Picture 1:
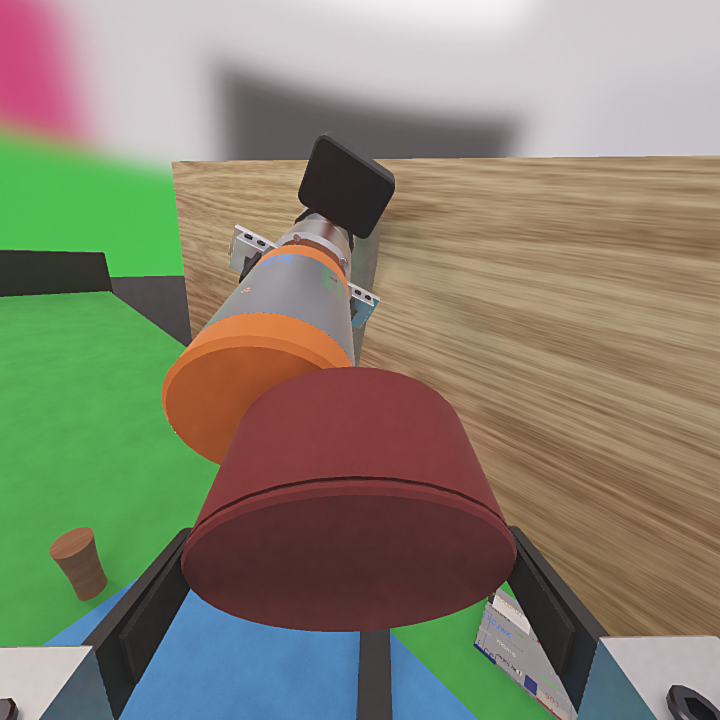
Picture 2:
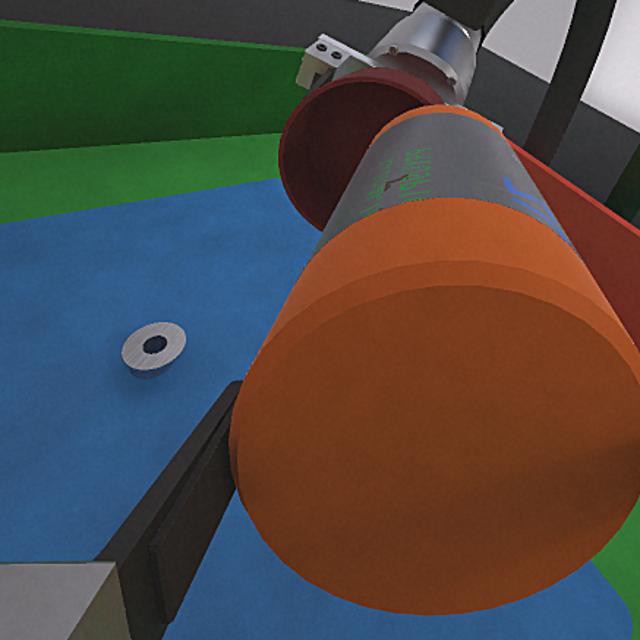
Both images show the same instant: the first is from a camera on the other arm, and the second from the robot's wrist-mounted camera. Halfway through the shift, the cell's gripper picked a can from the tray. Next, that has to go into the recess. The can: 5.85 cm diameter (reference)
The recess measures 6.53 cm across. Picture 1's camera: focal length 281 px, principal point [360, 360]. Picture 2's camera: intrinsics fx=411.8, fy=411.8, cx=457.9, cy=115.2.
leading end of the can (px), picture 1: [264, 422]
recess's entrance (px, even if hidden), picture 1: [351, 457]
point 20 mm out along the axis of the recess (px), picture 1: [351, 411]
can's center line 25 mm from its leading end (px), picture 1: [278, 372]
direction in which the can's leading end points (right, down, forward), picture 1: [0.07, 0.57, -0.82]
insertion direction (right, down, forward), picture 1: [0.03, 0.55, -0.83]
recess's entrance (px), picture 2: [368, 165]
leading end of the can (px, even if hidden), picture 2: [440, 179]
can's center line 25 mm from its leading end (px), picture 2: [441, 208]
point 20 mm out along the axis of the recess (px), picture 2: [356, 185]
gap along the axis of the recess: 6 mm
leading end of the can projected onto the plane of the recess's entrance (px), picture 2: [440, 174]
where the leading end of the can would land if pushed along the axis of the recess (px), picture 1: [259, 437]
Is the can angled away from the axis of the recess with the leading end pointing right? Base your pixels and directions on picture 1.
yes
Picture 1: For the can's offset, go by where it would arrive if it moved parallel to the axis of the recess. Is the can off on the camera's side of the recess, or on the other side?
the camera's side
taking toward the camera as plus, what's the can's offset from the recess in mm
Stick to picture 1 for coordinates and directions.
+5 mm
